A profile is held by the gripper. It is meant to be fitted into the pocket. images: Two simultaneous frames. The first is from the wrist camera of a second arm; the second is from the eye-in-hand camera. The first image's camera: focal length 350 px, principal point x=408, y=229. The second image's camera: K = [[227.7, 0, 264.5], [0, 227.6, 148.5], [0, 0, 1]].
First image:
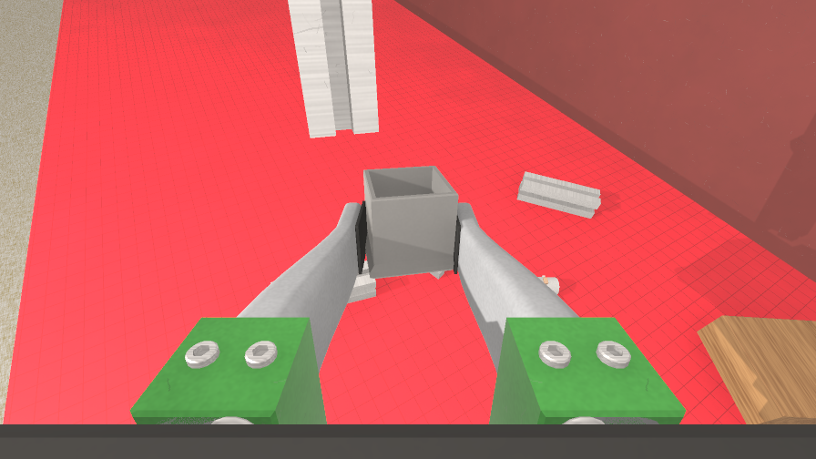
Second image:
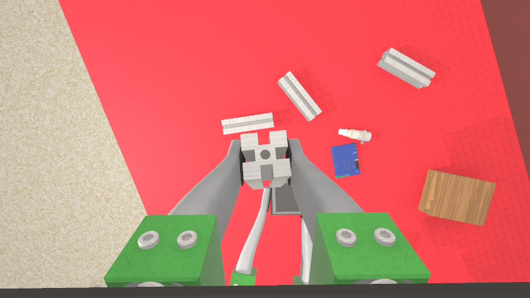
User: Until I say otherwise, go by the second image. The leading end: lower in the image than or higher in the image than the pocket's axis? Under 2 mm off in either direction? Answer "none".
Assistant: Higher
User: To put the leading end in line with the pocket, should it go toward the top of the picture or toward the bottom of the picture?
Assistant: Down
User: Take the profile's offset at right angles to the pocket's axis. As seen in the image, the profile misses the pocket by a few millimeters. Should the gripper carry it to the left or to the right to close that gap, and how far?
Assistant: To the right, 18.4 mm
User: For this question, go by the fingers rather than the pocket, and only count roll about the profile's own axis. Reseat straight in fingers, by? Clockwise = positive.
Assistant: +4.7°
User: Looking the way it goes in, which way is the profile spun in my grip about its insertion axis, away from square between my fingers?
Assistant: Counterclockwise
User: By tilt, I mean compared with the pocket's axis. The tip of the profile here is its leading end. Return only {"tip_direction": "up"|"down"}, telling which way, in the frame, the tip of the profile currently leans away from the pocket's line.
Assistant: {"tip_direction": "up"}
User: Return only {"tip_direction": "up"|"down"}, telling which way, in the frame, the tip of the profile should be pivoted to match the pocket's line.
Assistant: {"tip_direction": "down"}
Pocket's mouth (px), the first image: x=407, y=180
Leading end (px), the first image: x=341, y=126
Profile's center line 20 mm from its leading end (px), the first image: x=333, y=55
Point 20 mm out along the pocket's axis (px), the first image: x=407, y=112
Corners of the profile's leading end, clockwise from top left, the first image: x=307, y=120, x=367, y=115, x=379, y=131, x=310, y=138
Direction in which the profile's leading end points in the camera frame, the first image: [0.01, 0.85, 0.53]
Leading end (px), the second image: x=265, y=174
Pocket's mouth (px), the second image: x=289, y=197
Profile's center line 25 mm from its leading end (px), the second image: x=265, y=169
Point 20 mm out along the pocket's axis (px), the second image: x=293, y=195
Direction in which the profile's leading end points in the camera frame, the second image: [0.01, 0.23, 0.97]
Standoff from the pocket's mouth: 13.4 mm
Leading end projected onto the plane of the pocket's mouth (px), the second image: x=265, y=177
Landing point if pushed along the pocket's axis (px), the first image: x=344, y=166
